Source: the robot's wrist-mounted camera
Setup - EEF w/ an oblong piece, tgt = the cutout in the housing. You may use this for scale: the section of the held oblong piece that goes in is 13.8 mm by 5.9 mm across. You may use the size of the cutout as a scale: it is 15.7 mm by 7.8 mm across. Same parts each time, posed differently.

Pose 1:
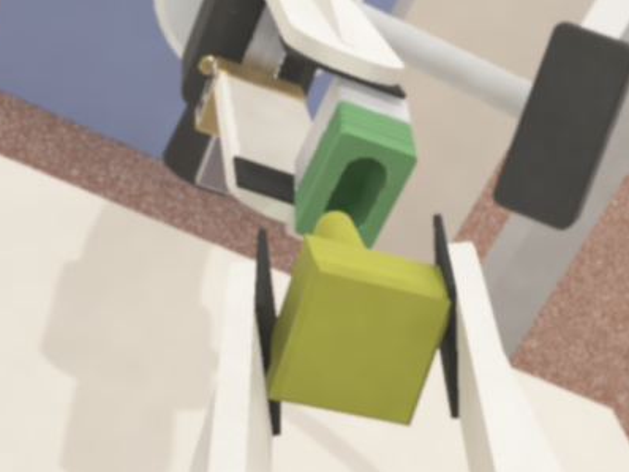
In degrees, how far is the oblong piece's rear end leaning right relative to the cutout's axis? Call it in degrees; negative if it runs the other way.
+7.8
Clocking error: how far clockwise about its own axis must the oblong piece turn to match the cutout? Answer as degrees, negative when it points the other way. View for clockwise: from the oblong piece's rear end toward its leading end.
+3.5
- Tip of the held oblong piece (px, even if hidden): [325, 250]

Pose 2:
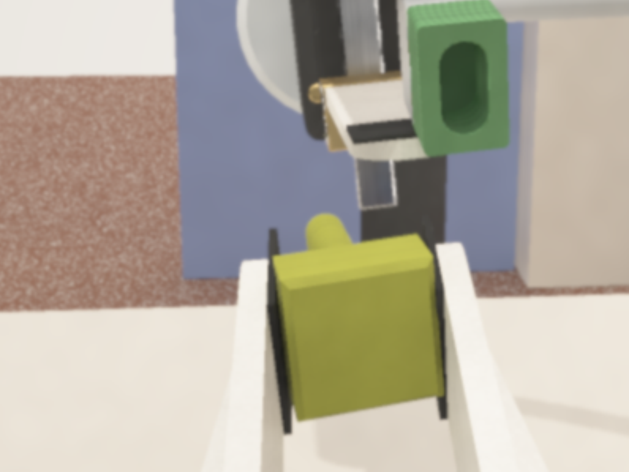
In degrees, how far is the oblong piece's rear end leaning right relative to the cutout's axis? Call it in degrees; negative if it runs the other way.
+6.9
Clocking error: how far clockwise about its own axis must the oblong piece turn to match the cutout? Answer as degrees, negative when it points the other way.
-0.2
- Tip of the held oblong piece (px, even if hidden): [326, 254]

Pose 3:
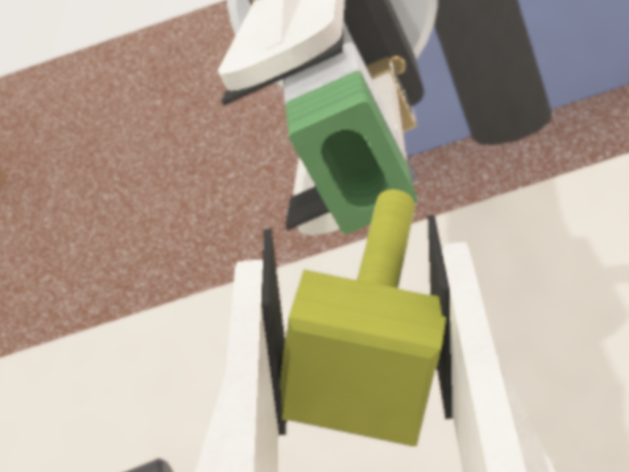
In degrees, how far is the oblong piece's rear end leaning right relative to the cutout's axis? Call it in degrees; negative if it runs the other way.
-17.2
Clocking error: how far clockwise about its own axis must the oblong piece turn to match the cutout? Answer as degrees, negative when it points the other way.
-31.1
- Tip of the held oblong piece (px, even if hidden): [392, 221]

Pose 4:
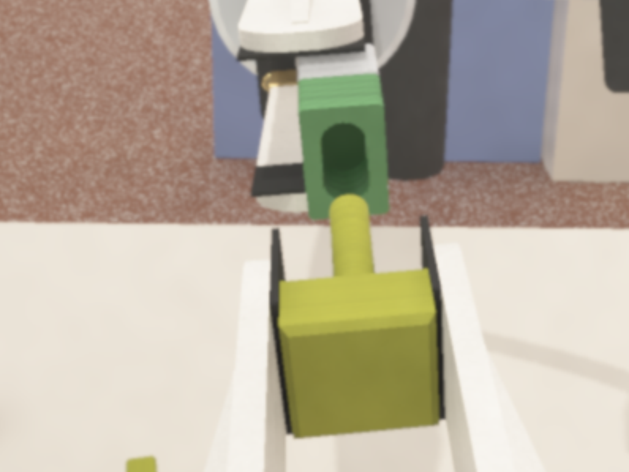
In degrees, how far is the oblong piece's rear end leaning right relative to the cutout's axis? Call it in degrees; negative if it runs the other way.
0.0
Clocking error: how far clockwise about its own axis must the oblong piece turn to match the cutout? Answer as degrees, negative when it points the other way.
0.0
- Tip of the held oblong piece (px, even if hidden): [350, 229]
